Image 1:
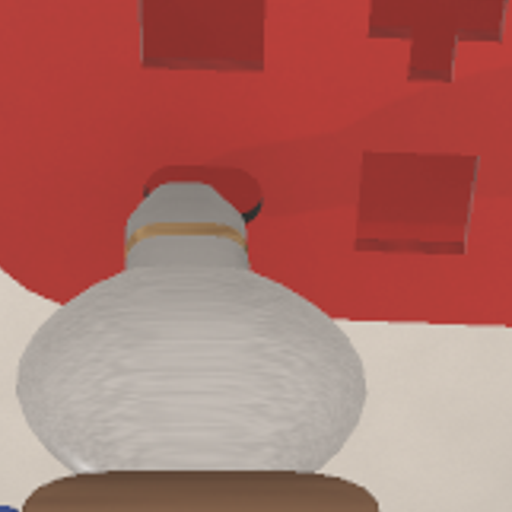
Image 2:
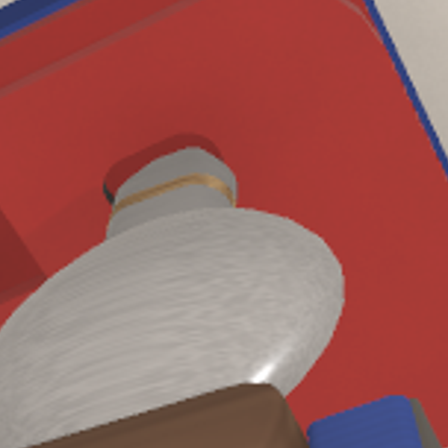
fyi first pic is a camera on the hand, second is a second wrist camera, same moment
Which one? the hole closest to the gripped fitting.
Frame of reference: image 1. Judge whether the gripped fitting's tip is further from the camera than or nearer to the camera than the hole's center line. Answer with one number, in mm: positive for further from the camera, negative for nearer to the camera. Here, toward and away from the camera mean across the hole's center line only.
0.4
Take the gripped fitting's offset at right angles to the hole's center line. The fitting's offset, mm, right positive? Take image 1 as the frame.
-2.5 mm
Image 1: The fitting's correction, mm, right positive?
2.5 mm
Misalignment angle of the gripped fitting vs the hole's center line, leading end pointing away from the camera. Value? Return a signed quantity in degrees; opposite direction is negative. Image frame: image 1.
-2
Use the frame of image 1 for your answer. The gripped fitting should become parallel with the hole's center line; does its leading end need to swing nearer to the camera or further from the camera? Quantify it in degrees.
further, 2°
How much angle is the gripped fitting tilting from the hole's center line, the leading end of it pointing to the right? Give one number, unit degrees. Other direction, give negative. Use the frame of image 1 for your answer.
-6
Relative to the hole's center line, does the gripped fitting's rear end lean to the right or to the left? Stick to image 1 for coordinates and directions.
right
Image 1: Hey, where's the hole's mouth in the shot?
(203, 196)
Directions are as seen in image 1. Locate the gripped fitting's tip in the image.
(184, 199)
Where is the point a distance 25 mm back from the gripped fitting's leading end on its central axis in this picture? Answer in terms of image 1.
(189, 317)
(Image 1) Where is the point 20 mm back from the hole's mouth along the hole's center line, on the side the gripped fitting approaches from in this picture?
(192, 281)
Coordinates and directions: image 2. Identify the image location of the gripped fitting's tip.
(179, 169)
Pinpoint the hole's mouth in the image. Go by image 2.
(162, 175)
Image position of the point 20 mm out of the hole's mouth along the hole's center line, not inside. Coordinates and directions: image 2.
(168, 258)
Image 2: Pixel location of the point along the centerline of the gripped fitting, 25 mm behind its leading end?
(163, 274)
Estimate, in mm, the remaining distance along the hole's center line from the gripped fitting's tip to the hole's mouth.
0.6 mm
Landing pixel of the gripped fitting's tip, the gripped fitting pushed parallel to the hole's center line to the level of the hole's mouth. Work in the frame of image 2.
(179, 167)
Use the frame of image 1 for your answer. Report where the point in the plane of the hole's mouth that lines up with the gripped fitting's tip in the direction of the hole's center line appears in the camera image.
(185, 196)
